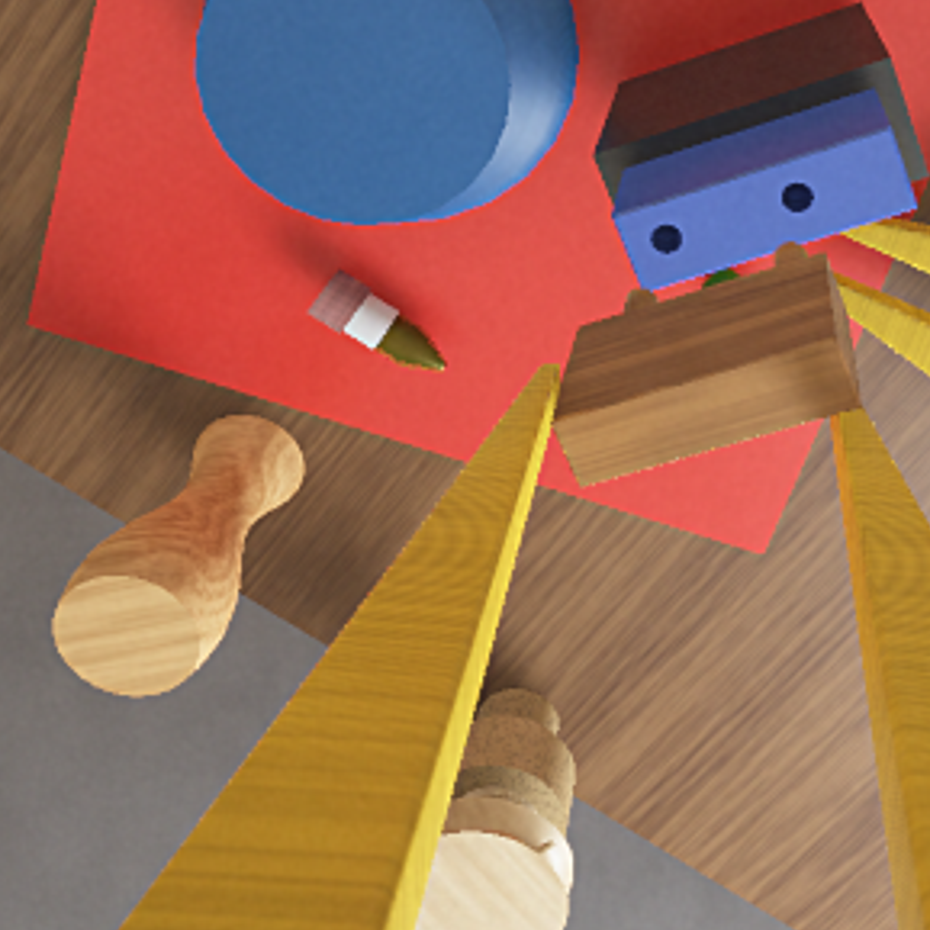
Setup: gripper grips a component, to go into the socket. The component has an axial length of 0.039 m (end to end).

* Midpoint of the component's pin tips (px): [715, 278]
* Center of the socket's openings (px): [731, 218]
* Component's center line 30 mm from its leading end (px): [707, 379]
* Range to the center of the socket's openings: 20.9 cm
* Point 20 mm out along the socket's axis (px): [731, 265]
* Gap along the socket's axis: 25.0 mm
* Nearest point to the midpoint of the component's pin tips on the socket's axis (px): [731, 279]
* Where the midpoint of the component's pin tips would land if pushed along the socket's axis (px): [718, 217]
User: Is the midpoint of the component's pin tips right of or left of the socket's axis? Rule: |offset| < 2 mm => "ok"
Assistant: Left
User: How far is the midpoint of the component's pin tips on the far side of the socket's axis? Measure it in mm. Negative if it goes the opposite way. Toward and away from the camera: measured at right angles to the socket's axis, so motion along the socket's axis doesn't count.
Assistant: -0.2
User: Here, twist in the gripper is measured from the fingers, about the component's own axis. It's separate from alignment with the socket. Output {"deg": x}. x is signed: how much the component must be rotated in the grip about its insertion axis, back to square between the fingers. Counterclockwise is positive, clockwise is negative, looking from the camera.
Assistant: {"deg": -23}
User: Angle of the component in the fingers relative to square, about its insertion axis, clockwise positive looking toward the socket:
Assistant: -23°
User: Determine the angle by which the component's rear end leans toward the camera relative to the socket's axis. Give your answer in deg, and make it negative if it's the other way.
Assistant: -1
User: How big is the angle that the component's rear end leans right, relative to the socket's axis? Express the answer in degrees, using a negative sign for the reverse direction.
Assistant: -1
